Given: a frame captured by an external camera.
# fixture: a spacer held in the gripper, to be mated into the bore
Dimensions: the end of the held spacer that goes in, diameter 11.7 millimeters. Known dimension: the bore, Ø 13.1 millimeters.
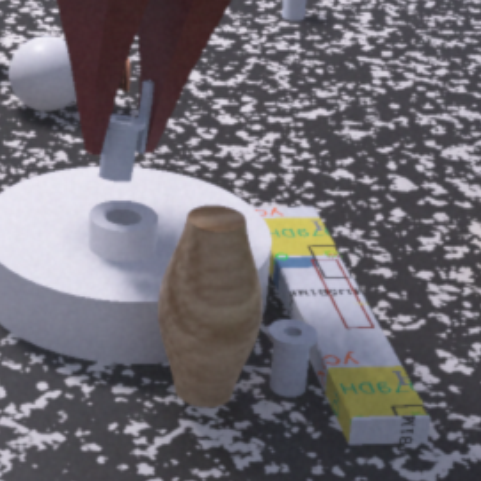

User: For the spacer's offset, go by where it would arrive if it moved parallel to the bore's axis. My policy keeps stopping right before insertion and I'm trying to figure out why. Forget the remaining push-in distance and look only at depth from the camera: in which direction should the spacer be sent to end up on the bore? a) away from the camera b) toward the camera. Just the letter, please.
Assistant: b

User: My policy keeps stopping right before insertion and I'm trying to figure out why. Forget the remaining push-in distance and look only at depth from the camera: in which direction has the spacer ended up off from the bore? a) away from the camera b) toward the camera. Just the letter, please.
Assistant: a

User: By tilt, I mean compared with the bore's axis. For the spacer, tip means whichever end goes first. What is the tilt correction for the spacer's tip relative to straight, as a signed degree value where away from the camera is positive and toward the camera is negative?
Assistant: +12°

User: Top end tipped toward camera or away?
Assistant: away

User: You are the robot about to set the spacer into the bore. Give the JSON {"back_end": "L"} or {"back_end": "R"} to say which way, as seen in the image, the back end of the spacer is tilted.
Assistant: {"back_end": "R"}

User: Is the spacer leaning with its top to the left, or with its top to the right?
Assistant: Top to the right

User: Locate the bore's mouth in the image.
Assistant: (123, 215)

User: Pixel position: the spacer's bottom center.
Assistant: (115, 177)

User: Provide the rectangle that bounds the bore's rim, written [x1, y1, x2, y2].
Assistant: [105, 207, 142, 224]

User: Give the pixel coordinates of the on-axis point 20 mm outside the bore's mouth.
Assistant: (126, 164)

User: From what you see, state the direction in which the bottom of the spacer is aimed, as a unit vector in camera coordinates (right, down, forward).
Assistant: [-0.12, 0.98, 0.16]

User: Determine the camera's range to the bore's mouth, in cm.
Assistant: 61.2 cm

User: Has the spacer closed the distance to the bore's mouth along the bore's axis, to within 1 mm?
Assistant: no

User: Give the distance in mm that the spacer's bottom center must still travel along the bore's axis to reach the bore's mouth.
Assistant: 12.7 mm

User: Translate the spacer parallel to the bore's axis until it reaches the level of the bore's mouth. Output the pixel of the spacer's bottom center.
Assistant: (113, 210)
